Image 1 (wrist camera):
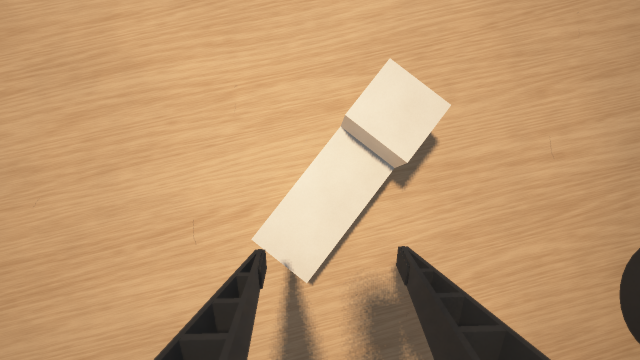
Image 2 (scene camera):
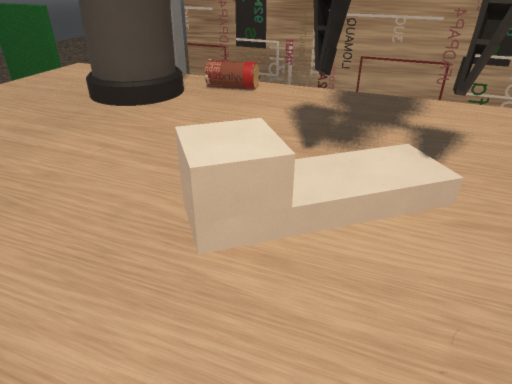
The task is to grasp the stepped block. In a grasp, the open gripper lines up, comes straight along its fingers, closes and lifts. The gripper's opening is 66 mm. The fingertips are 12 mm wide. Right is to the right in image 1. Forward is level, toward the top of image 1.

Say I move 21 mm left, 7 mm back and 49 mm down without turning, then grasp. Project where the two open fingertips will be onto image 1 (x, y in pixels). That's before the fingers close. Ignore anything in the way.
[246, 254] and [345, 252]

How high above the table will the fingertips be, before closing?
7 mm

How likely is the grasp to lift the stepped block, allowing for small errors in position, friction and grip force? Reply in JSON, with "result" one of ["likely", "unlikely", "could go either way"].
{"result": "unlikely"}
